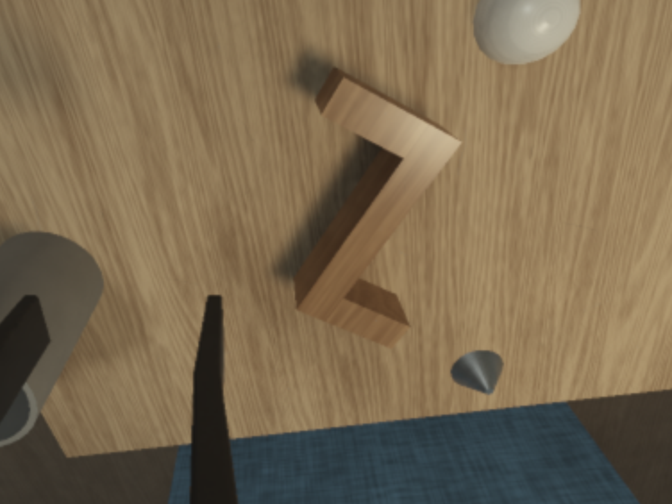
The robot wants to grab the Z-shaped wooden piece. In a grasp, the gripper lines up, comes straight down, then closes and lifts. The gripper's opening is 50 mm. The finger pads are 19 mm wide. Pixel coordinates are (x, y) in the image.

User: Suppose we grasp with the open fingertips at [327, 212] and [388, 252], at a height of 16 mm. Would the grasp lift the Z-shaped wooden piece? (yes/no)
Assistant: yes
